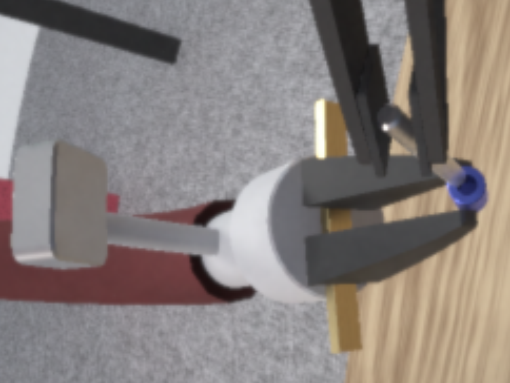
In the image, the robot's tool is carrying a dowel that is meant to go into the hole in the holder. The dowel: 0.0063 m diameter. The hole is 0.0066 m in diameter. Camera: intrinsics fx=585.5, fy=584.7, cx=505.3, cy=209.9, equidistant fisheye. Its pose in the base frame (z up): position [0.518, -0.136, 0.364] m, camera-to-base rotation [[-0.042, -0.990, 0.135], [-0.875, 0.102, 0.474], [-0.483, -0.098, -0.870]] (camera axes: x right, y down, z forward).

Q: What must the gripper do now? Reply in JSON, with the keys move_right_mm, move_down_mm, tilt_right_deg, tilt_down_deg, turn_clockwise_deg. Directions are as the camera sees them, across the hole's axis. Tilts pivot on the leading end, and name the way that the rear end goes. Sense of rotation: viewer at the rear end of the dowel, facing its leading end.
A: {"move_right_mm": 3.1, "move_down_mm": 2.4, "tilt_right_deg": 11, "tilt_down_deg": 3, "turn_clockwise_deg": 0}

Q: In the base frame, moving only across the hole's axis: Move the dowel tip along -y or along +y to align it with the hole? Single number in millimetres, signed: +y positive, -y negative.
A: -2.6

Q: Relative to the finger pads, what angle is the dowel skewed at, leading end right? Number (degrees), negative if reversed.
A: 11

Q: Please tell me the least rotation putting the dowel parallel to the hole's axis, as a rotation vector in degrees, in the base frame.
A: [11, -3, -2]

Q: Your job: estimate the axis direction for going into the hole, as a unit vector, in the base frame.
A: [0.00, 0.49, -0.87]
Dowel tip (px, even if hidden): [456, 177]
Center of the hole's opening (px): [466, 185]
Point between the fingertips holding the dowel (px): [407, 150]
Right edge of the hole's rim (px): [477, 184]
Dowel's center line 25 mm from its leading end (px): [431, 154]
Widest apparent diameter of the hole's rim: 21 px
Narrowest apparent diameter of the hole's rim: 21 px
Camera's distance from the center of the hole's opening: 18.1 cm
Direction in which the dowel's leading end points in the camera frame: [0.19, 0.19, 0.96]

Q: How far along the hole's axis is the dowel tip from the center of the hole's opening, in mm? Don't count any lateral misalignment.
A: Unclear when looking along the axis: roughly 0 to 8 mm. A side view would help.
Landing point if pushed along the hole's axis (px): [456, 177]
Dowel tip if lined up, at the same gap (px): [466, 184]
